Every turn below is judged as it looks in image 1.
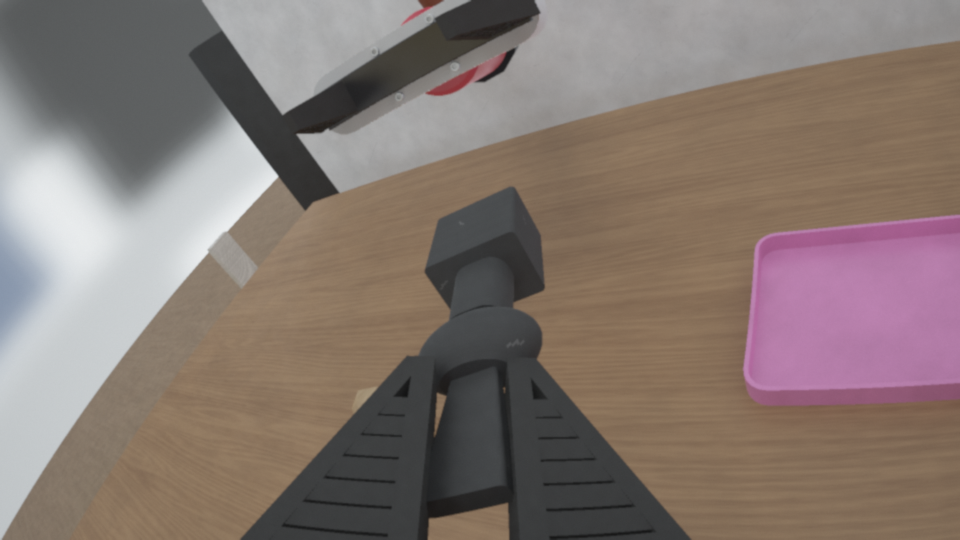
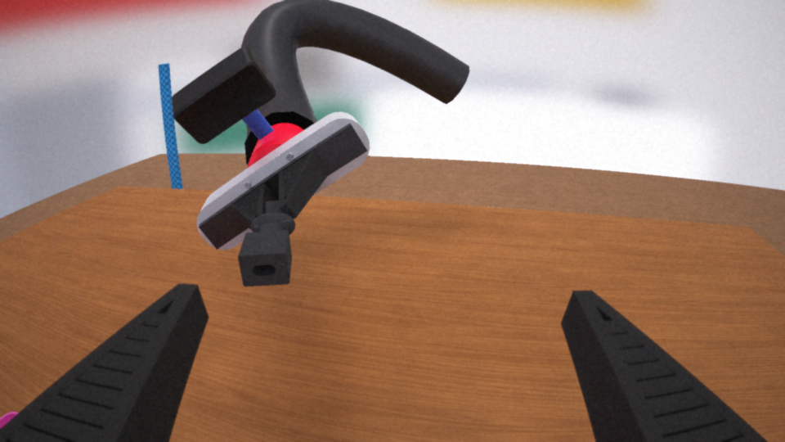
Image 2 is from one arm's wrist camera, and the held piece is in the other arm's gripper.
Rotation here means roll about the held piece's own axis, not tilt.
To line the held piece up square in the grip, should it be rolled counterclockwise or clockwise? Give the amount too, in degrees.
29 degrees clockwise

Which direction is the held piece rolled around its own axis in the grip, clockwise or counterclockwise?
counterclockwise

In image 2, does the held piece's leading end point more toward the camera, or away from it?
toward
